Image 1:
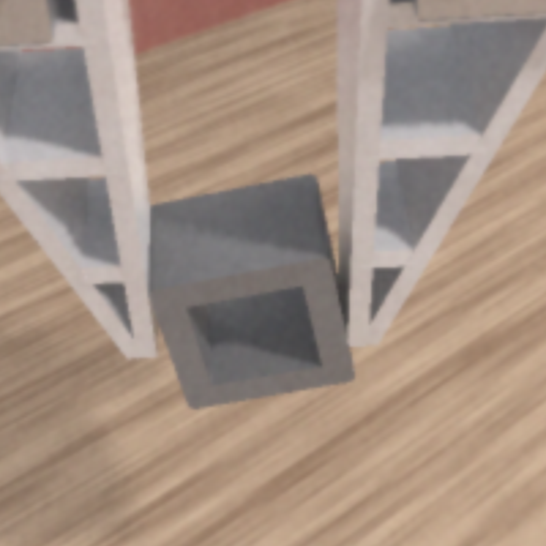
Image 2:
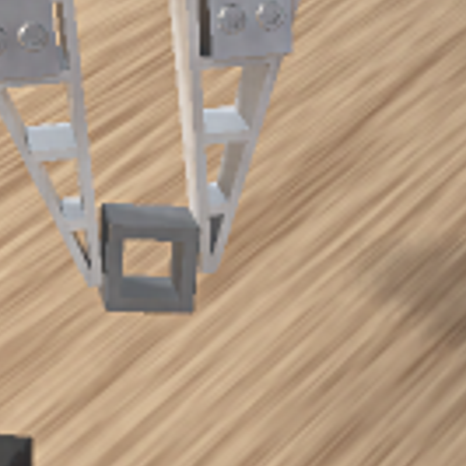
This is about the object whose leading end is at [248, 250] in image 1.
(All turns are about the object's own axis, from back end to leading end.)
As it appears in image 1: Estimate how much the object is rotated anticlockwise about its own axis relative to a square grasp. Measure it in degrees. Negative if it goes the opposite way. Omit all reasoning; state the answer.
9

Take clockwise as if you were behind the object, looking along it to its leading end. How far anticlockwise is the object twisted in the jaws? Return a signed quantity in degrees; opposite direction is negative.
9

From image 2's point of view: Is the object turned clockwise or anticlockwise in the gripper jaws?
Clockwise
